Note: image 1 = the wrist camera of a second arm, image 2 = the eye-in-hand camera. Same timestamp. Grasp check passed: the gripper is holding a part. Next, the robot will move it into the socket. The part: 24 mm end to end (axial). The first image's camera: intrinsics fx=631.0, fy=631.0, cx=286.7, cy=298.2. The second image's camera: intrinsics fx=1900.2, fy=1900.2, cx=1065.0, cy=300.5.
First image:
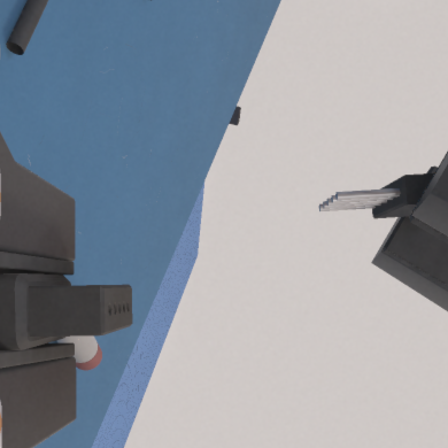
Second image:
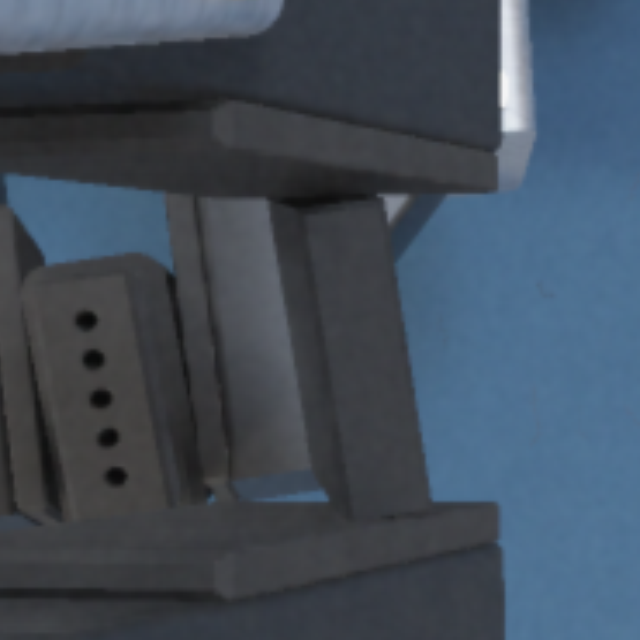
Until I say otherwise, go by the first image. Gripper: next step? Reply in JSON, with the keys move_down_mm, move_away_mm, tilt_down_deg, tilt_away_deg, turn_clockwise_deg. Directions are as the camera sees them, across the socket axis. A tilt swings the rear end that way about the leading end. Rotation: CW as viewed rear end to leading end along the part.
{"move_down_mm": 13.1, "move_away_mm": 1.8, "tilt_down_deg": 3, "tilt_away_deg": -7, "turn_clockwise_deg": -1}
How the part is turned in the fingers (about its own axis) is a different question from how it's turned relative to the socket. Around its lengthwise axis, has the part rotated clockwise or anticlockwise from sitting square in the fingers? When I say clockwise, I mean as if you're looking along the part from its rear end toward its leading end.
anticlockwise
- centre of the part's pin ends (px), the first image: (327,202)
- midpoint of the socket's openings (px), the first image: (119,307)
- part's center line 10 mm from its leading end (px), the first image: (403,197)
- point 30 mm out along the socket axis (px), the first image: (350,303)
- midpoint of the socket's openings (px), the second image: (101,398)
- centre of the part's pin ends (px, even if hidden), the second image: (312,318)
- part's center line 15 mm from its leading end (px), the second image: (343,344)
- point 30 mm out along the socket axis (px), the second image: (43,409)
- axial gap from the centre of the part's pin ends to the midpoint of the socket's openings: 2.70 cm
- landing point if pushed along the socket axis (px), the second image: (309,327)
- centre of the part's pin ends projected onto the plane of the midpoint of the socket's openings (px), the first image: (113,204)
